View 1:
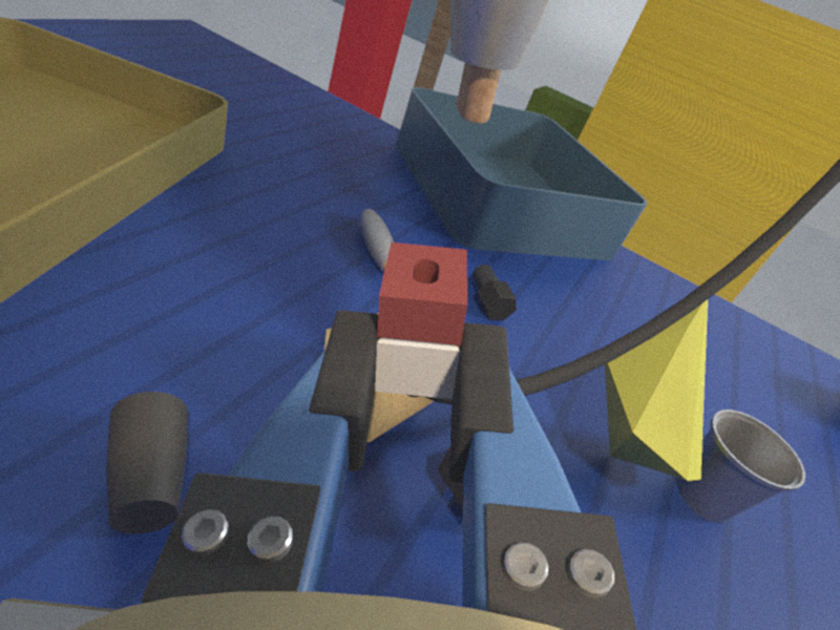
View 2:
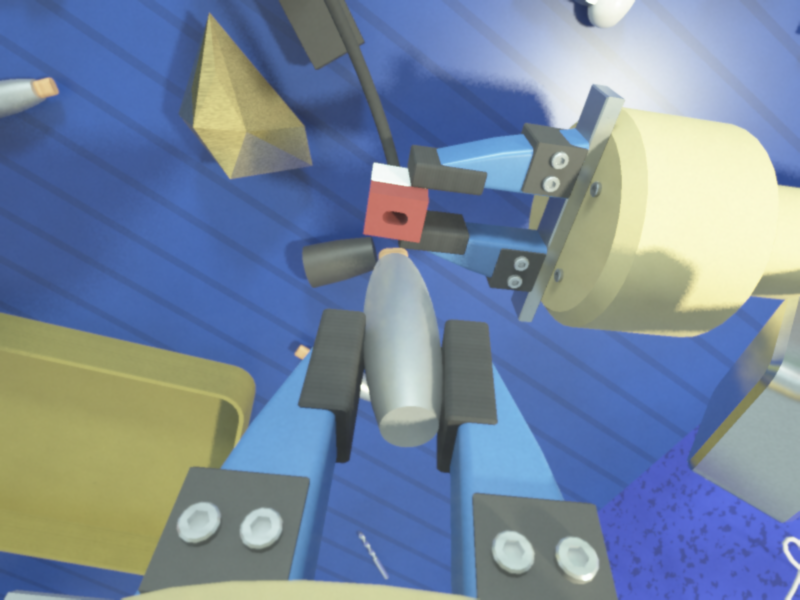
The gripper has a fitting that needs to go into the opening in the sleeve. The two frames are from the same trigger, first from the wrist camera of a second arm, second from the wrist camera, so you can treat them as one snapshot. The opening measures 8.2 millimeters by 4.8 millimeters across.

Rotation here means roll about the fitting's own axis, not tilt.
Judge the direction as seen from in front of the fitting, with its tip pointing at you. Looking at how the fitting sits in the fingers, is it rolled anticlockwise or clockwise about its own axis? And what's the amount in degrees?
clockwise, 6°
